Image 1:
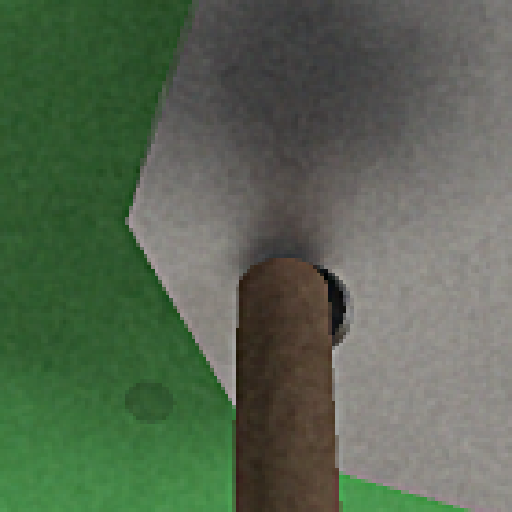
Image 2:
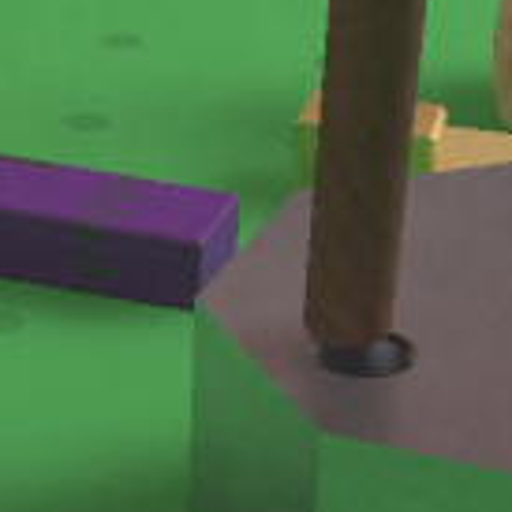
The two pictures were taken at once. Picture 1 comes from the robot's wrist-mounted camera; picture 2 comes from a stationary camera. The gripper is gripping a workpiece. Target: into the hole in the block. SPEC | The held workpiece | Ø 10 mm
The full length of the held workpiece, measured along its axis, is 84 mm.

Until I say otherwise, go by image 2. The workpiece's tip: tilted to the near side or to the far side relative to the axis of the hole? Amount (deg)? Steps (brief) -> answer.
If it were straight, the workpiece would be seen about 63° from end-on
It's seen about 52° from end-on
Its tail end leans 63 - 52 = 11° to the near side, so its tip points to the far side
=> far side, 11 deg
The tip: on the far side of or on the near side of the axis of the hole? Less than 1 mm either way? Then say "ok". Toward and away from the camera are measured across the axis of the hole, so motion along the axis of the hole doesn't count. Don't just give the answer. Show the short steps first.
Image 2: tip at [347, 329], hole at [362, 352]
Image 1: tip at [282, 286], hole at [298, 311]
Let g be the gap along the axis, d the offset away from image 2's camera, and s the offset to the right in image 2
s ≈ -1.9 mm
In image 2 it looks 2.5 mm out along the axis: 0.89 g + 0.46 d = 2.5
In image 1 it looks -2.8 mm out along the axis: 0.47 g - 0.88 d + 0.04 s = -2.8
Solving: g = 0.9 mm, d = 3.6 mm
=> far side
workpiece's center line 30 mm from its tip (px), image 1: [286, 484]
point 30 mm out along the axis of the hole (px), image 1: [299, 463]
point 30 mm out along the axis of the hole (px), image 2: [379, 101]
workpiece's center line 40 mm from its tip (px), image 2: [375, 25]
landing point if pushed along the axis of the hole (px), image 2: [346, 336]
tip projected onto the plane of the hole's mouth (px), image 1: [282, 282]
